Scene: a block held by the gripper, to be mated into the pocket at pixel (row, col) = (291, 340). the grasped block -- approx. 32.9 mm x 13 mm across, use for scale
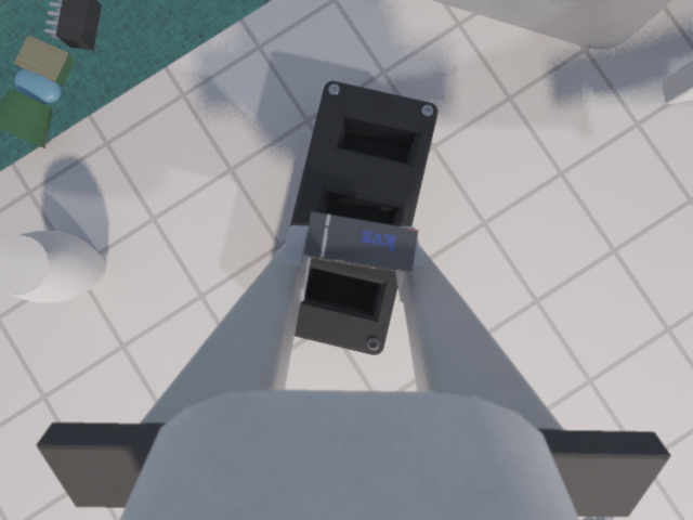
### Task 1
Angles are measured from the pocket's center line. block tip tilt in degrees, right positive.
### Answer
-4
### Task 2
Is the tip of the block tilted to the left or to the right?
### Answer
The tip is tilted to the left.
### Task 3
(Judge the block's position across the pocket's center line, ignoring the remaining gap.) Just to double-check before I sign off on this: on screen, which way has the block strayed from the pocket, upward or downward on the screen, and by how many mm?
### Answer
Upward, 18.8 mm
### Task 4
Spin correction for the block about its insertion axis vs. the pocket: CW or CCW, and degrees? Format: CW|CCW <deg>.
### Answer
CW 4
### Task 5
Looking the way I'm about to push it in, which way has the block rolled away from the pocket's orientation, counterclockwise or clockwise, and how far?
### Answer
Counterclockwise, 4°.
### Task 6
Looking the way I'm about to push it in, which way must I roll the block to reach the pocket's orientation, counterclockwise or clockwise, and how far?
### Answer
Clockwise, 4°.
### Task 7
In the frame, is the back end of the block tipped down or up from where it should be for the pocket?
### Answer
down
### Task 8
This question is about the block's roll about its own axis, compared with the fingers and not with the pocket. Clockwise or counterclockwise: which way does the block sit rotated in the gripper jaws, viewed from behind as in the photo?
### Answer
Clockwise
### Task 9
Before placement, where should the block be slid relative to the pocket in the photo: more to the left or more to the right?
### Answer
It should be slid more to the left.
